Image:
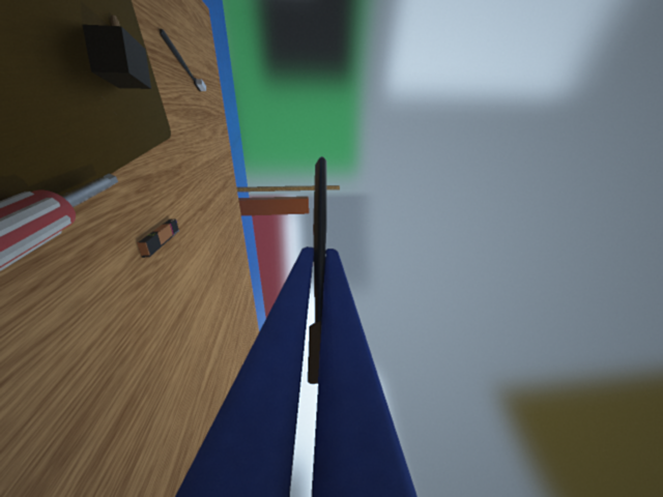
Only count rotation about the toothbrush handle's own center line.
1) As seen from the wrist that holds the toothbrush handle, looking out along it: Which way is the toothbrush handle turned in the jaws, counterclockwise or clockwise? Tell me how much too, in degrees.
29° clockwise

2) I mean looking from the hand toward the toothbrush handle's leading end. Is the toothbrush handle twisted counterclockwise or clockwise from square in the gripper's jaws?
clockwise

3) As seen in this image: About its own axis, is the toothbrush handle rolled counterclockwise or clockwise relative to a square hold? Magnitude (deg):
29° clockwise

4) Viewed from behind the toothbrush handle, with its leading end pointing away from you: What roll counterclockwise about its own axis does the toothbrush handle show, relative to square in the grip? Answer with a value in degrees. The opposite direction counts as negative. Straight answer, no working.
-29

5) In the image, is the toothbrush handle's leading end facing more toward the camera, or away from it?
away
